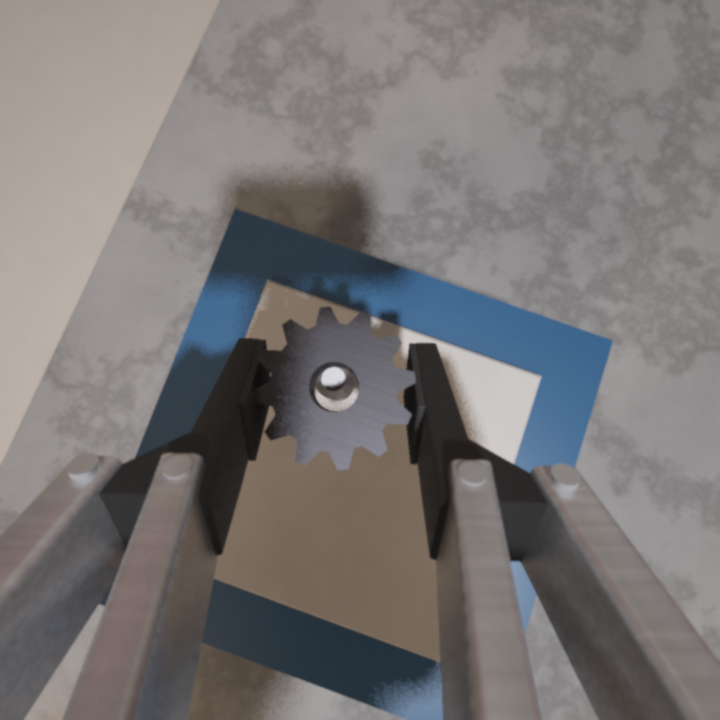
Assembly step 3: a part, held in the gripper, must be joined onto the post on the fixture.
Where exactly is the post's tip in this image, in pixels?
x=333, y=379
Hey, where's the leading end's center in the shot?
x=336, y=389
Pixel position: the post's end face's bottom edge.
x=333, y=391
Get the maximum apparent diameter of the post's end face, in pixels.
24 px
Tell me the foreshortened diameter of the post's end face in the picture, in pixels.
24 px
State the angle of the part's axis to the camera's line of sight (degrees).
3°
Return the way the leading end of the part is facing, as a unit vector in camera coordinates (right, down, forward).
[-0.01, 0.10, 1.00]
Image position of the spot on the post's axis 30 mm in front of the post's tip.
x=326, y=369
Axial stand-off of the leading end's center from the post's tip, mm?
Unclear from nearly end-on: probably 1 to 14 mm. A side view would settle it.
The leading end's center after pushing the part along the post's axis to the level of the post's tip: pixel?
x=337, y=389
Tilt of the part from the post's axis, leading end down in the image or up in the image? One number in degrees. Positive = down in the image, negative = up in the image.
0
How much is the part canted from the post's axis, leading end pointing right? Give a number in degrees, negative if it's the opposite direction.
0
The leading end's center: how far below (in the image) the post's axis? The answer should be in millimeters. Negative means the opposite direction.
2.6
